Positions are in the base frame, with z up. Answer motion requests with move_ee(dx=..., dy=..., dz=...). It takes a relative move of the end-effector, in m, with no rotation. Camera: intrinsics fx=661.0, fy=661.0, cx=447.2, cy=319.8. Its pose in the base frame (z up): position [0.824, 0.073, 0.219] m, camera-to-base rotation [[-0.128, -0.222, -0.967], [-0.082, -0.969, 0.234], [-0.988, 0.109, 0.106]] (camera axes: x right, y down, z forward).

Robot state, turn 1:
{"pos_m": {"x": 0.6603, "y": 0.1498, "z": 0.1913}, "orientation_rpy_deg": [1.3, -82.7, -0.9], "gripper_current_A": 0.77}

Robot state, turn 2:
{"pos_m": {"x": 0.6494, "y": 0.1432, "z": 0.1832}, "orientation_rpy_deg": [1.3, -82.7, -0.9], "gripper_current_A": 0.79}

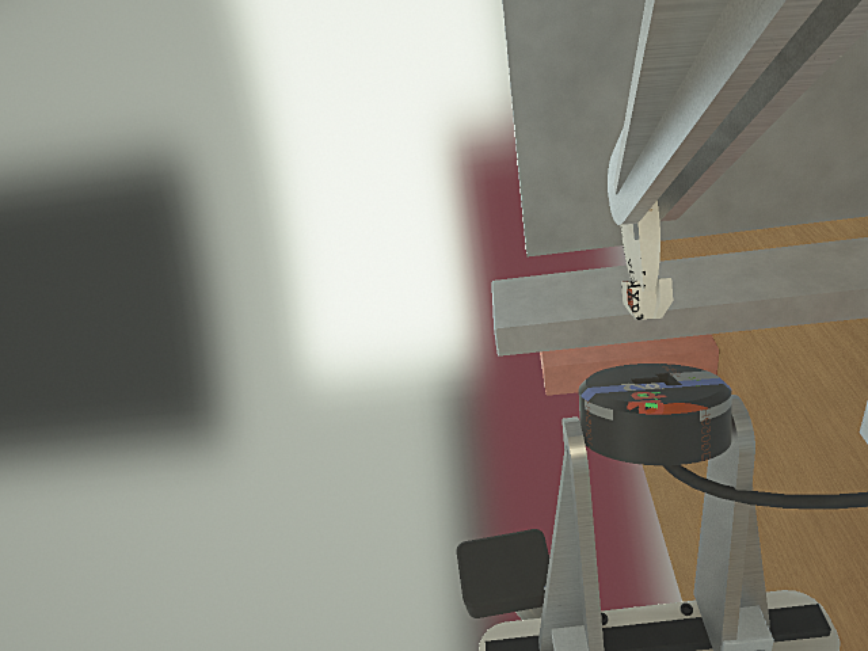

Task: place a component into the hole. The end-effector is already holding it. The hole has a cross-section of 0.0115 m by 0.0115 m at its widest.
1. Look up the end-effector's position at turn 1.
{"x": 0.6603, "y": 0.1498, "z": 0.1913}
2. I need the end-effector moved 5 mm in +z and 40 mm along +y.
move_ee(dx=0.0000, dy=0.0400, dz=0.0050)
